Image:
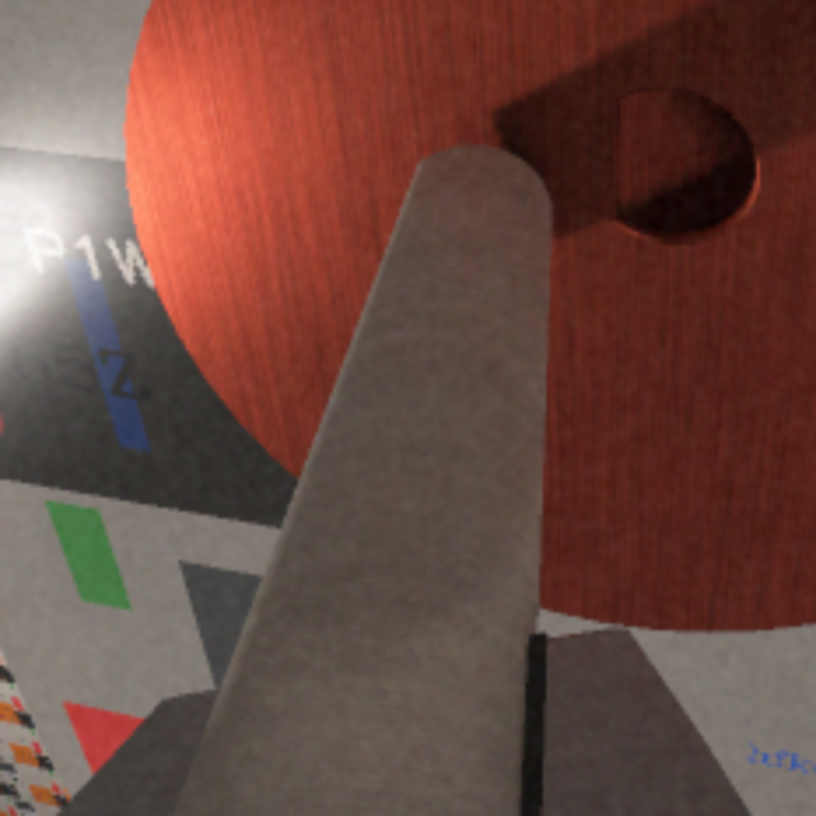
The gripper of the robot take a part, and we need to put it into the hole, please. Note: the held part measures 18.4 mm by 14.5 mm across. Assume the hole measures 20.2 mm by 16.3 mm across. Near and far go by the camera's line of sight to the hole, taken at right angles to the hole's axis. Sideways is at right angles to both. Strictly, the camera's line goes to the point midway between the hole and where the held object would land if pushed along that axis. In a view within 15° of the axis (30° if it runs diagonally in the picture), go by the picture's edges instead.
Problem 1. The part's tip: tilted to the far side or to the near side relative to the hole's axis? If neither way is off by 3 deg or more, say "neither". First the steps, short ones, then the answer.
If it were straight, the part would be seen about 40° from end-on
It's seen about 30° from end-on
Its rear end leans 40 - 30 = 10° to the near side, so its tip points to the far side
Answer: Far side
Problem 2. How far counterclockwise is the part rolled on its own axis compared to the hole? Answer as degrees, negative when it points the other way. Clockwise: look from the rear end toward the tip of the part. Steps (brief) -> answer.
Across its tip, its midline runs from [412, 222] to [534, 207]
Matched to the hole, that would run from [412, 216] to [535, 213]
So it's rolled about 7° counterclockwise
Answer: 7
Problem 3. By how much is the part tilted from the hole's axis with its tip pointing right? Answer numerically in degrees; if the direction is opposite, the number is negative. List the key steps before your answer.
Tip at [474, 215]
50 mm back along its center line: [388, 624]
If it were straight, that would be at [207, 660]
The difference has a component of 154.6 px right
At about 15.87 px/mm, that's 154.6 / 15.87 = 9.7 mm
Its rear end leans asin(9.7 / 50) = 11° that way, so its tip points left
Answer: -11
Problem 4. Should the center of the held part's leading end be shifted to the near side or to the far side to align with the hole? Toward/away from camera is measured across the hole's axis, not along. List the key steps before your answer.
Tip at [474, 215], hole at [668, 169]
Gap along the axis ≈ 3.5 mm
Pushed straight in, it lands at [483, 199]
Its miss has a component of 100.0 px to the far side
Scale that way ≈ 6.98 px/mm
Offset = 100.0 / 6.98 = 14.3 mm
Answer: Near side
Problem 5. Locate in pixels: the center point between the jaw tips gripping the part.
[412, 694]
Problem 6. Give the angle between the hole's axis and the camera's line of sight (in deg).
32 deg
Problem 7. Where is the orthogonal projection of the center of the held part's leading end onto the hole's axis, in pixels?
[664, 186]
